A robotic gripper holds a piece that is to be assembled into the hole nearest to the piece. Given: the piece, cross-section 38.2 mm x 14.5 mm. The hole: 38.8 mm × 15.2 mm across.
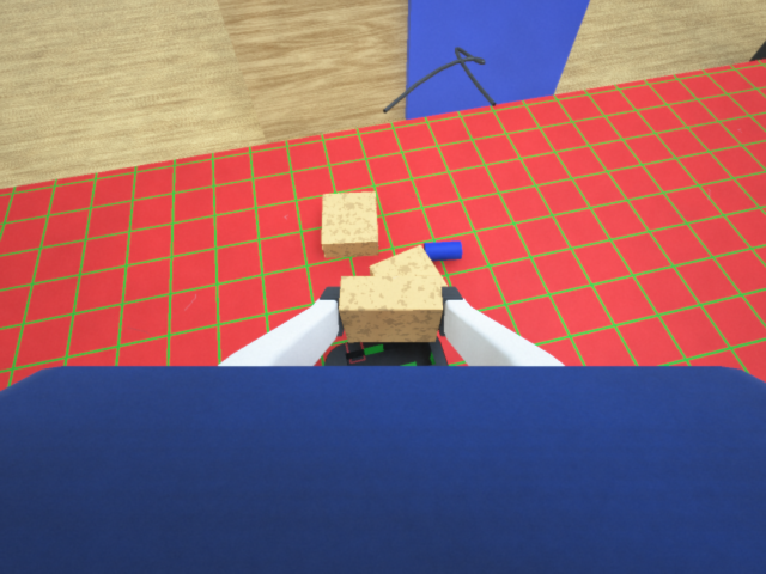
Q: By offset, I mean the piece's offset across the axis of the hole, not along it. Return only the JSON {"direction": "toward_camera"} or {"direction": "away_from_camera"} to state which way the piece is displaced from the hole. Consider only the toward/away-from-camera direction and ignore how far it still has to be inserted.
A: {"direction": "away_from_camera"}
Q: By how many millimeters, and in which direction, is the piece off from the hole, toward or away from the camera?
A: 11 mm away from the camera
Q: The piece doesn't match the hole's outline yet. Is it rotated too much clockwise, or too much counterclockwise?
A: It's rotated too much clockwise.
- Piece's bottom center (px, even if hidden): (391, 327)
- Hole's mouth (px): (390, 358)
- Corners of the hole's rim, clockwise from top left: (345, 353), (426, 333), (435, 363), (351, 385)
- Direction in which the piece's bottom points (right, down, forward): [0.01, 0.48, 0.88]
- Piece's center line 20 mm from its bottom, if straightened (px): (391, 307)
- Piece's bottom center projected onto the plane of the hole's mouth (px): (391, 335)
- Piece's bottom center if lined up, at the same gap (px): (389, 351)
